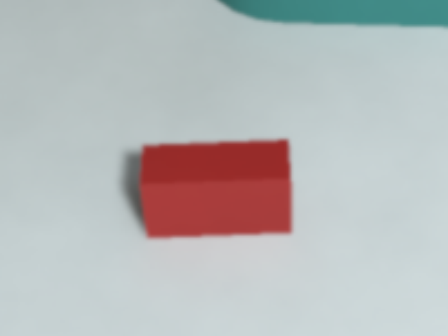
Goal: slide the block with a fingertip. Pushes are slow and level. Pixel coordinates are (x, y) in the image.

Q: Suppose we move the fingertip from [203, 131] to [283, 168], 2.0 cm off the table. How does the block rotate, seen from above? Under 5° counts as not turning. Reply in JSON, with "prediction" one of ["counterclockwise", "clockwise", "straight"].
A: {"prediction": "clockwise"}
